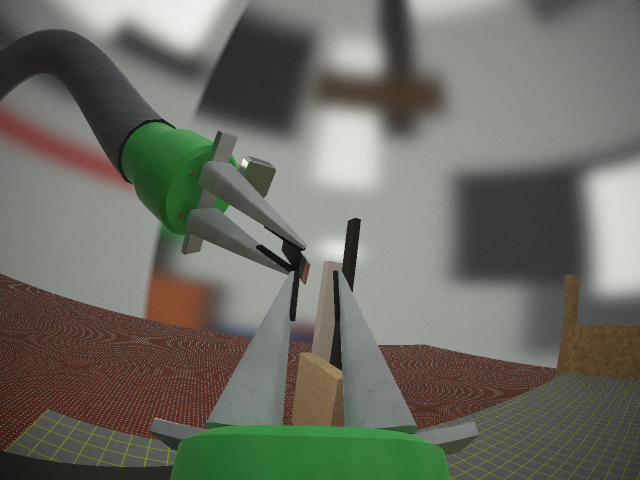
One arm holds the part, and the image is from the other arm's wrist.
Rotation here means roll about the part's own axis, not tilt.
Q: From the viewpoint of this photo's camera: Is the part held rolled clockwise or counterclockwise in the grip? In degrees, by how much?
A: Counterclockwise, 12 deg

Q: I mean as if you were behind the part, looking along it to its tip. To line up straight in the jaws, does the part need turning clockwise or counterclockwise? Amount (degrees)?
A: Counterclockwise, 12 deg
